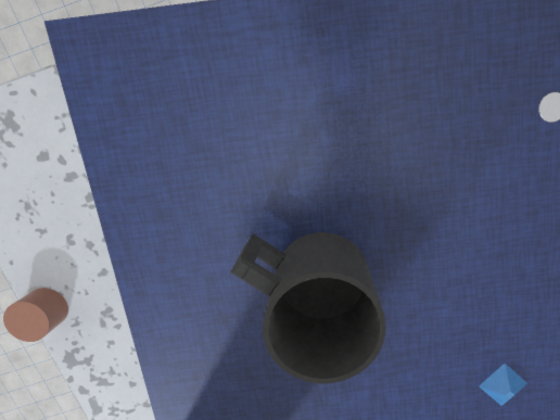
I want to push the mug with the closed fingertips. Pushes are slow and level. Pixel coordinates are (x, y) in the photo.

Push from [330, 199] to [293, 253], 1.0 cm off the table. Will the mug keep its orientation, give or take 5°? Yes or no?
No
